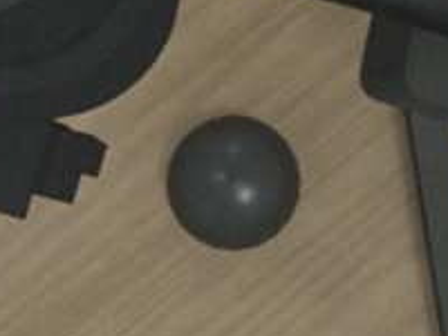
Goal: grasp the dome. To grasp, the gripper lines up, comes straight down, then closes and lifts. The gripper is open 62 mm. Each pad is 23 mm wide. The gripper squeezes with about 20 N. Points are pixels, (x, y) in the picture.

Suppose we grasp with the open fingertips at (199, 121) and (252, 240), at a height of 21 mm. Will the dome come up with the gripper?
No.
